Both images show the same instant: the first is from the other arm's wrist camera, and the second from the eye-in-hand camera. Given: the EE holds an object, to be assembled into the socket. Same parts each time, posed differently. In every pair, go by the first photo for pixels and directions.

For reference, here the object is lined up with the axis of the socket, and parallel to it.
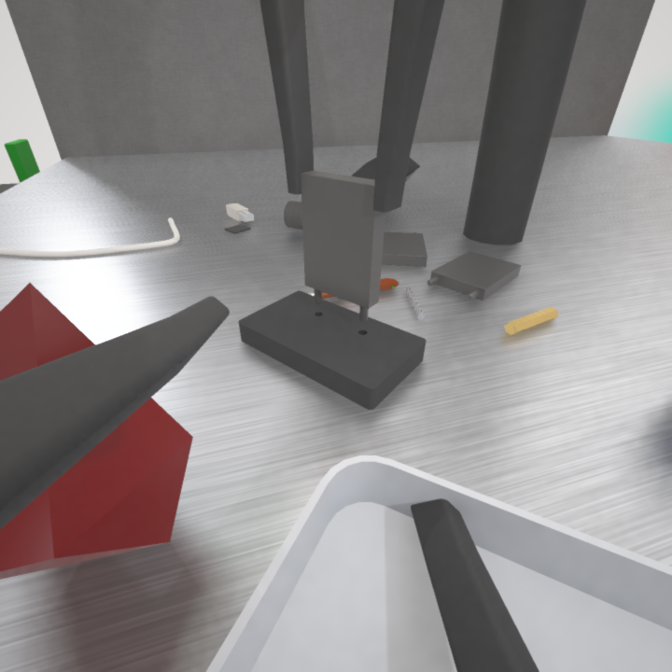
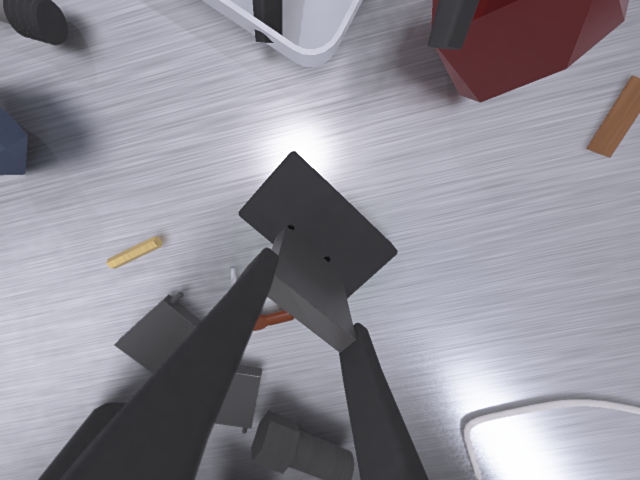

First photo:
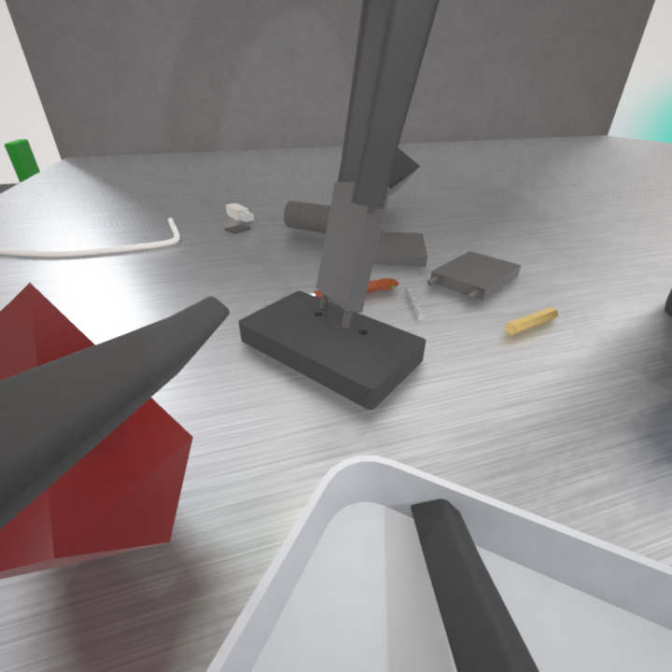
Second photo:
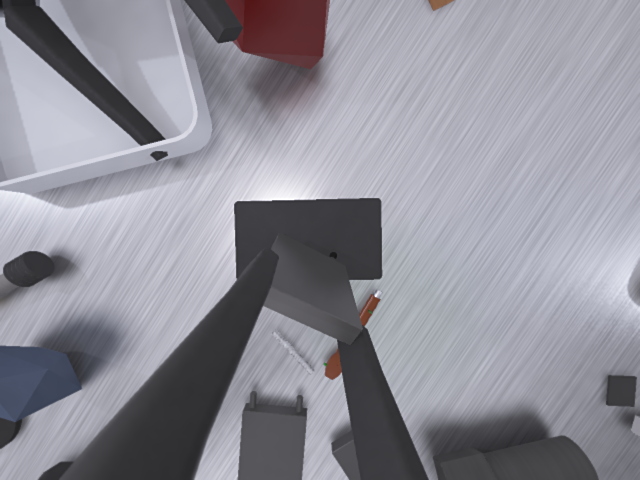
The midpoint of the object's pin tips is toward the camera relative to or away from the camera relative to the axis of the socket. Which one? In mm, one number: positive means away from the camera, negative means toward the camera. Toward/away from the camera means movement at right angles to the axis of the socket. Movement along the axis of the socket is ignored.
-3.8
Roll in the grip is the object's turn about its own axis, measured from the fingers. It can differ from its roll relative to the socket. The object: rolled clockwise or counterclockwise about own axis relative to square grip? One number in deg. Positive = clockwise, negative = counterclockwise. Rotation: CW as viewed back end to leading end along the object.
-14
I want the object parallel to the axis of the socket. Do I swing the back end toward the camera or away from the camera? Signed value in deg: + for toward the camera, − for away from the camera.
14
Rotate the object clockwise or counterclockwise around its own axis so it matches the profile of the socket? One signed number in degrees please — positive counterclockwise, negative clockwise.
30
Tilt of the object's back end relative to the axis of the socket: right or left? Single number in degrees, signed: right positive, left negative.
11
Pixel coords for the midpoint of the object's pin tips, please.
[333, 318]
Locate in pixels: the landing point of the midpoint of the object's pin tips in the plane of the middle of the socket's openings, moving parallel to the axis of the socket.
[333, 326]

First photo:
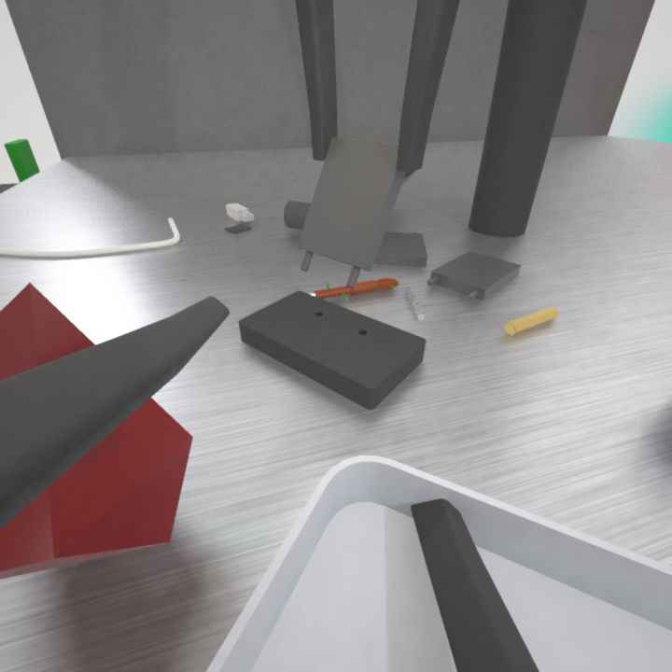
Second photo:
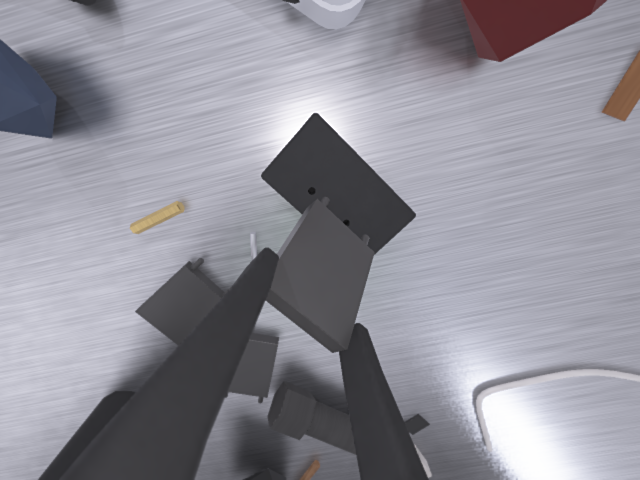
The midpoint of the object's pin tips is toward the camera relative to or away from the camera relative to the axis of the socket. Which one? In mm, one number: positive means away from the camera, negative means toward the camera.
-0.4
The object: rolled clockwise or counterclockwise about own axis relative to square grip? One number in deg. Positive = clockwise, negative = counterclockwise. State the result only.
0
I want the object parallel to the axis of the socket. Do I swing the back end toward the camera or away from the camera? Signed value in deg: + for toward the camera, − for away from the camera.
23
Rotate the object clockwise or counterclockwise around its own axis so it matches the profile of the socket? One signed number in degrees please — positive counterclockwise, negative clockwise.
0
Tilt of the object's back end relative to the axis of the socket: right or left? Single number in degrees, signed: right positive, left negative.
19
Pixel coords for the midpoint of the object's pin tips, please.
[325, 278]
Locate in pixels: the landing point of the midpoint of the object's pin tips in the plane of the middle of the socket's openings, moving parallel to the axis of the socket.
[326, 323]

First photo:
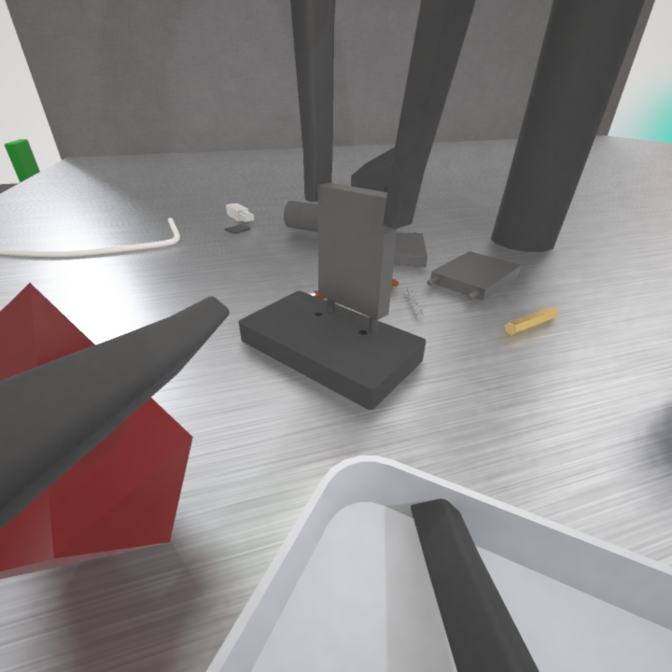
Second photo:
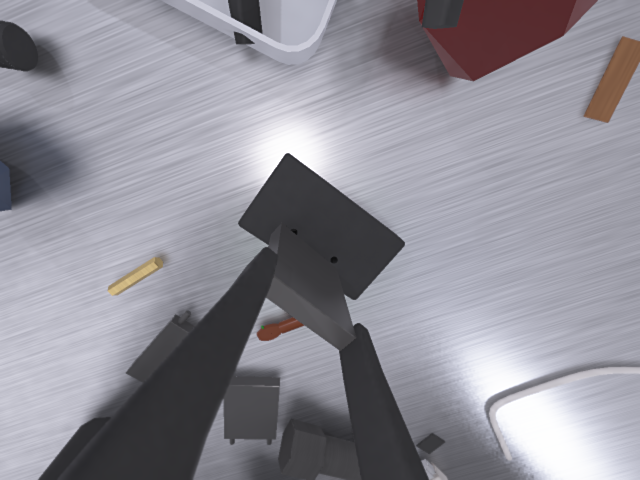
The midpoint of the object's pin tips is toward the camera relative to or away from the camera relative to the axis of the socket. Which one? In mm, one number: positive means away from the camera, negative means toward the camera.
-2.4
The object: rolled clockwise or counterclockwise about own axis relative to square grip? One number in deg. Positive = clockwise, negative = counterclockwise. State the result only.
0
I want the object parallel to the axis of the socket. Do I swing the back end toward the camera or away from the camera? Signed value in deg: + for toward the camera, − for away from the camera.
2
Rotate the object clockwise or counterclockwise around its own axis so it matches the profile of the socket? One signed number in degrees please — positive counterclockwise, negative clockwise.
6
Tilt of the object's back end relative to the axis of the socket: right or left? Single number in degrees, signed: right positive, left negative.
0
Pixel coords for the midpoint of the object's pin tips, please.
[351, 321]
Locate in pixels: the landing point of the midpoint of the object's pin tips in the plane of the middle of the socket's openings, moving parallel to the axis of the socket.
[350, 325]

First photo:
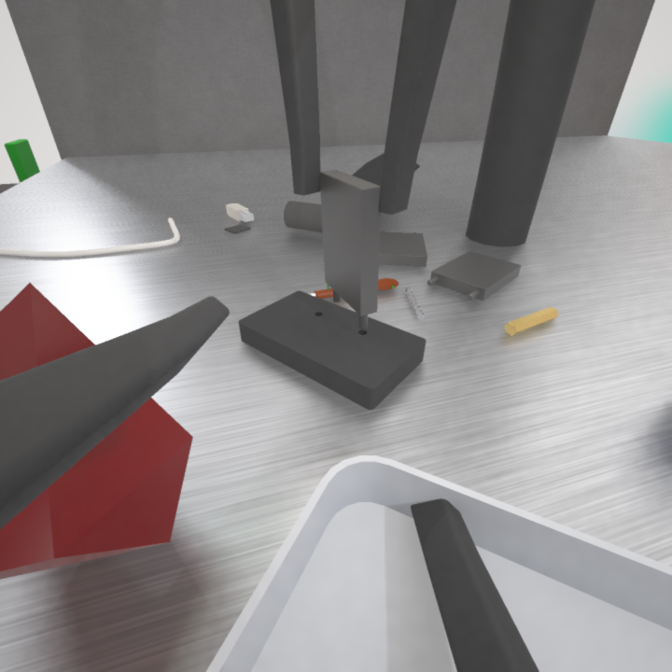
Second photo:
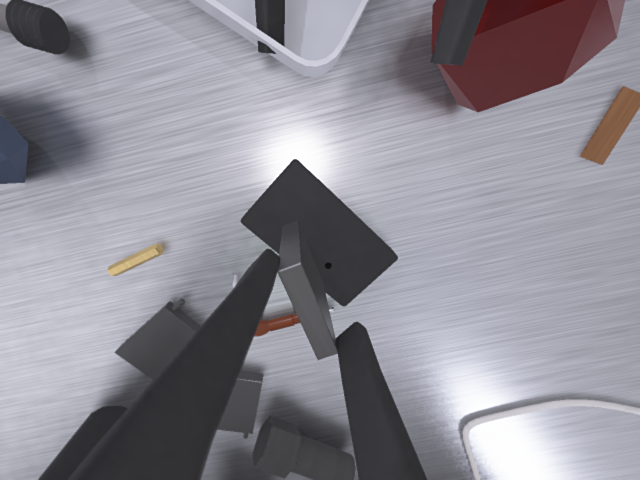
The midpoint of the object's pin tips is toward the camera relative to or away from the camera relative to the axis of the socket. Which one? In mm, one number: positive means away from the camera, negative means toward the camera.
-3.5
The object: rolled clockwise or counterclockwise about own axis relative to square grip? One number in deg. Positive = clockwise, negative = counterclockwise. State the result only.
27
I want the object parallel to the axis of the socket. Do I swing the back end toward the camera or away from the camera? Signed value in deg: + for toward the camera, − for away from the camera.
-1
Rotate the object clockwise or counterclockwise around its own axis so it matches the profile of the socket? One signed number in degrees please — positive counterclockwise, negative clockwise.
27
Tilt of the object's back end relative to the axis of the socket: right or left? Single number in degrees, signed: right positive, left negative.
-2
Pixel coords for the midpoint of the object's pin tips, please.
[349, 313]
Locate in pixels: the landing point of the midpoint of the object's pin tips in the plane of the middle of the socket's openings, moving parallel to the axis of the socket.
[349, 326]
